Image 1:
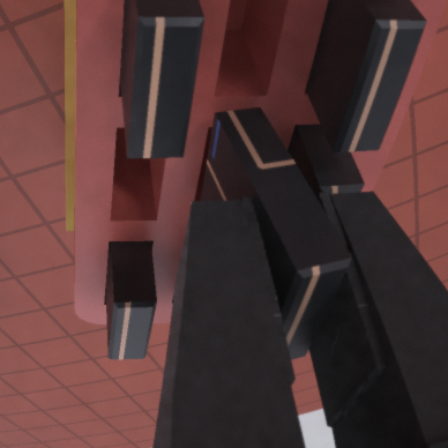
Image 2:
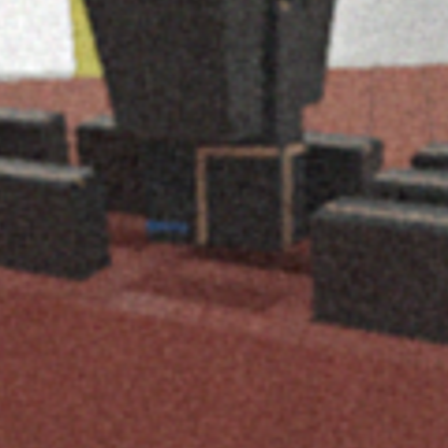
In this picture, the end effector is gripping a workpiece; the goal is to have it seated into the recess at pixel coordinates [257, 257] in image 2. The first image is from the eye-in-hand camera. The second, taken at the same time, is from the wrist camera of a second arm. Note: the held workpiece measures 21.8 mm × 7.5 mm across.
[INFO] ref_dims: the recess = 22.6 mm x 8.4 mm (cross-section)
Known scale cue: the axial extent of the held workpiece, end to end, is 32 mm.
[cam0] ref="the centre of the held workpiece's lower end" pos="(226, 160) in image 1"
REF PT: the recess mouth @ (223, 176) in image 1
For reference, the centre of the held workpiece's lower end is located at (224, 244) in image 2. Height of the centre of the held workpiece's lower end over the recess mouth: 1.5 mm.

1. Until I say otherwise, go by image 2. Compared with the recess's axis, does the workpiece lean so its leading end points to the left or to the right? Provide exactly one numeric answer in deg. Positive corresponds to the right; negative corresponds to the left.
-1
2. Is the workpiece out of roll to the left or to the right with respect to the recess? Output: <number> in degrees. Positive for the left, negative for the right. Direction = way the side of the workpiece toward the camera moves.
0
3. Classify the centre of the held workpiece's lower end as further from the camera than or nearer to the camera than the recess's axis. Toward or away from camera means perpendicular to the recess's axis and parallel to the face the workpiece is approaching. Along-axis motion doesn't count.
Further
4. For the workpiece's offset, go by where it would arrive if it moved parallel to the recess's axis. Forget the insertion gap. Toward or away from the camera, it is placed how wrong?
Too far away from the camera
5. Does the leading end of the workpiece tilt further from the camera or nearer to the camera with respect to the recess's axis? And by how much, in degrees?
Nearer, 9°
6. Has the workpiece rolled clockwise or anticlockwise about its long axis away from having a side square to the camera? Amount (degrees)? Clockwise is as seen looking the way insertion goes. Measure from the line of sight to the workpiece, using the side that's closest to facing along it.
Clockwise, 31°
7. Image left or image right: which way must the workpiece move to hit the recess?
Image right
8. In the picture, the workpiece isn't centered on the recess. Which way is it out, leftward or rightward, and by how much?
Leftward, 5 mm
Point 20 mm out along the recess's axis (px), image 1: (244, 272)
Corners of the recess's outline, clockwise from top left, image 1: (208, 126), (259, 125), (234, 217), (190, 219)
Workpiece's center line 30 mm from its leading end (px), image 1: (298, 307)
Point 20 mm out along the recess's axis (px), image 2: (253, 116)
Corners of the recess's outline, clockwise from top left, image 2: (174, 256), (205, 239), (343, 259), (315, 278)
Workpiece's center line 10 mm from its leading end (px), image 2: (222, 174)
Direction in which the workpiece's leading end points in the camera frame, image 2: [0.04, 0.95, 0.32]
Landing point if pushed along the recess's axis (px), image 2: (224, 254)
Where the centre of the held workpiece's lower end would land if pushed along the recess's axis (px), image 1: (224, 154)
